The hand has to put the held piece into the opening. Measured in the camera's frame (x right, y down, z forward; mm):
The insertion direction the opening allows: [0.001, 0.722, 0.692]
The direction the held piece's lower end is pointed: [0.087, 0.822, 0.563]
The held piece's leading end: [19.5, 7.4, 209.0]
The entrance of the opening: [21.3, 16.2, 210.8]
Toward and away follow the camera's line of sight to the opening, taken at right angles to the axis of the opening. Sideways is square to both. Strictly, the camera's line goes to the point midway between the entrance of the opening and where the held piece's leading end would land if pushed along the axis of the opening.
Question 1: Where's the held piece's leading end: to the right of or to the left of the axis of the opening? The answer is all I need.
left
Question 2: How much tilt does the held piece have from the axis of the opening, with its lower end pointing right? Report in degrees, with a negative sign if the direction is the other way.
6
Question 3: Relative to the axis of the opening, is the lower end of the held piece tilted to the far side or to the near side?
near side
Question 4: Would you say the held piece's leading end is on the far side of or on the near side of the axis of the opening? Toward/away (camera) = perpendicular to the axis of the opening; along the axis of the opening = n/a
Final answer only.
far side
